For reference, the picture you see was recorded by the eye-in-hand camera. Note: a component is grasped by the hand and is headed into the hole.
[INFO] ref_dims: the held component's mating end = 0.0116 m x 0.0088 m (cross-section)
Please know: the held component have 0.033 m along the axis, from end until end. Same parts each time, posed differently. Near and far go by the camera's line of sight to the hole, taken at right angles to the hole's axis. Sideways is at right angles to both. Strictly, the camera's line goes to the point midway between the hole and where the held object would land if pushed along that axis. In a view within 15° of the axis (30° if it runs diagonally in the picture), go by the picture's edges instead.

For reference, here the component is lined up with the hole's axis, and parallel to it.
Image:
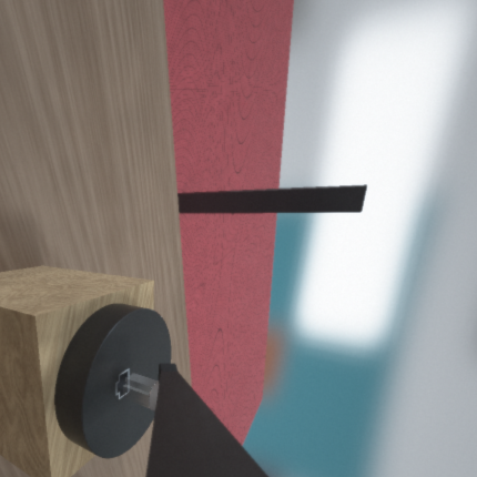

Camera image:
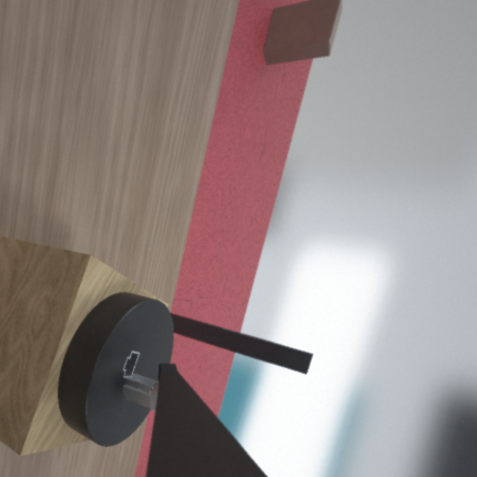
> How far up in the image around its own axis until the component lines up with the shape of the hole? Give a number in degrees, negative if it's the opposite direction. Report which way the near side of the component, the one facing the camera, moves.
+27.2
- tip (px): (129, 385)

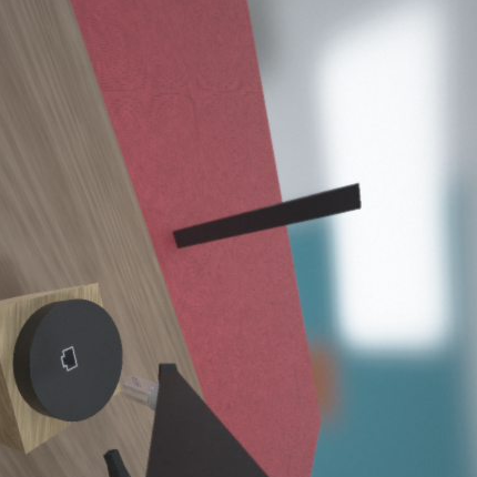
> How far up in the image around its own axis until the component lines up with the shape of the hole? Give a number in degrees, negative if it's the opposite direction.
+27.9
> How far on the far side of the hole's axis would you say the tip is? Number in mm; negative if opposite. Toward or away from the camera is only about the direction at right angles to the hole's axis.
-7.3
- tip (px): (129, 385)

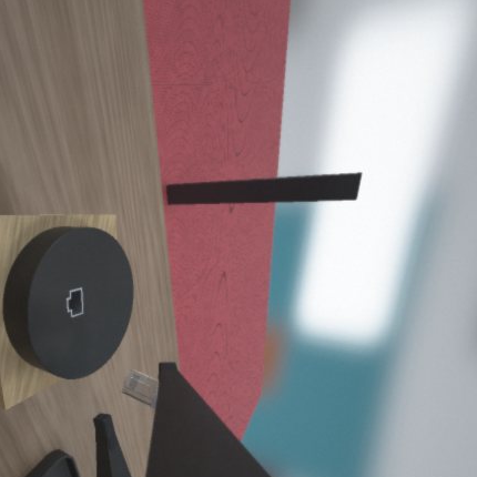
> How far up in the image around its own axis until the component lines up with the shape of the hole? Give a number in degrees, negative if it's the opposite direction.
-31.5
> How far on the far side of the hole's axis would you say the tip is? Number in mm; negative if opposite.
+16.4
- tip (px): (127, 380)

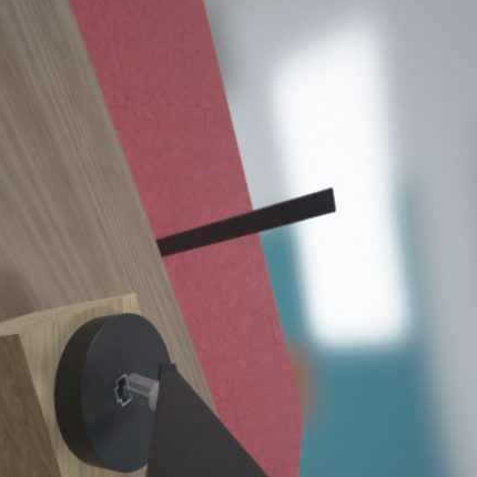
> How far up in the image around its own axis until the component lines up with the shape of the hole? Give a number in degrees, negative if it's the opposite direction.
+5.8
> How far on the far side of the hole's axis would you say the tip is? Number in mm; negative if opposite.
+1.5
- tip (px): (129, 385)

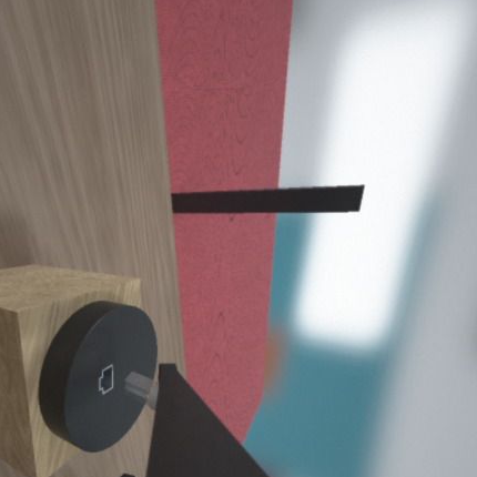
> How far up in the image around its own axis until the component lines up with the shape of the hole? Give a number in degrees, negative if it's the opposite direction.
+21.6
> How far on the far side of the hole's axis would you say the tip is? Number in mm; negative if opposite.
+2.8
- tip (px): (130, 383)

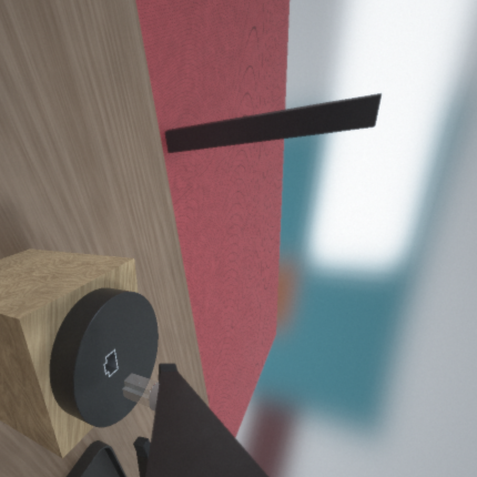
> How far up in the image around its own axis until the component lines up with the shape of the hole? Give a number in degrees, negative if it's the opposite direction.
+2.8
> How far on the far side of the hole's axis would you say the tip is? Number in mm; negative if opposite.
-7.7
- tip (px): (129, 385)

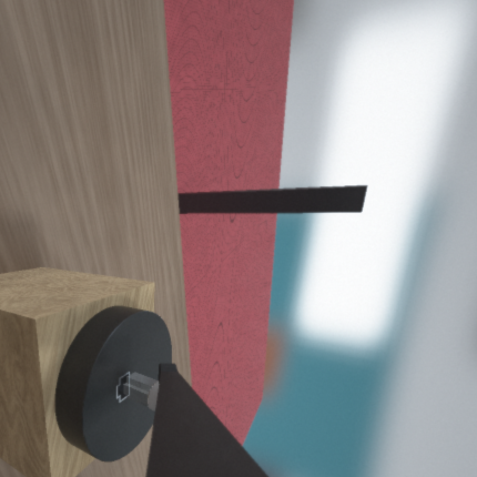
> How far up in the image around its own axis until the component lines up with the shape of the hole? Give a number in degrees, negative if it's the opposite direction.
-1.2
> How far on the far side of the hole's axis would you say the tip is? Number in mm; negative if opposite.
+1.1
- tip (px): (130, 384)
